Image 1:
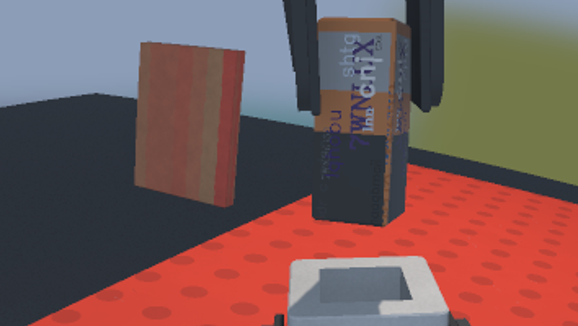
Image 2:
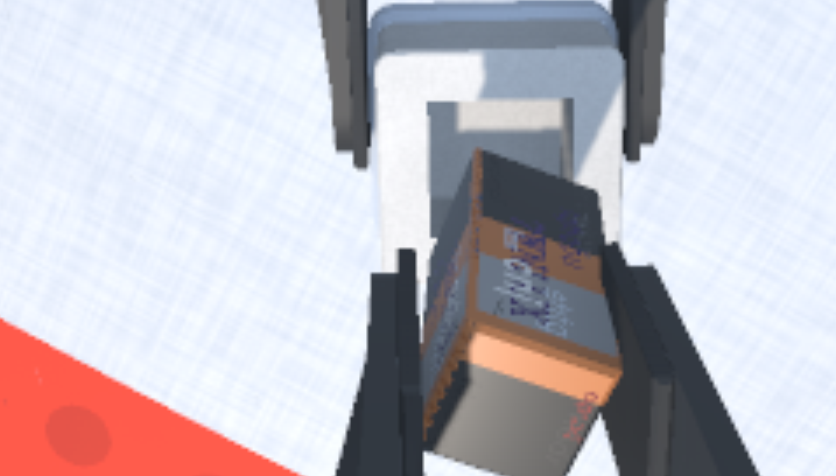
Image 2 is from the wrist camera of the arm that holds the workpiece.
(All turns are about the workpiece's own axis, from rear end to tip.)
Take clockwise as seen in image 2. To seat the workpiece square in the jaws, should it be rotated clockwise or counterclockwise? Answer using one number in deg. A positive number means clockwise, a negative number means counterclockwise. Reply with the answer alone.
-21
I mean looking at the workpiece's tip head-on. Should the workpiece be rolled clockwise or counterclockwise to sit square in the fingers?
Clockwise
